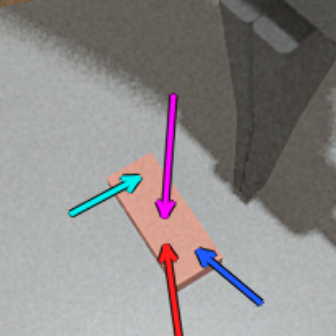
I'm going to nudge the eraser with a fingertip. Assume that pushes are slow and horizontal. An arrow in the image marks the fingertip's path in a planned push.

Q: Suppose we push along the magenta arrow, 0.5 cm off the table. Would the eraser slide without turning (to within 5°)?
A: No.
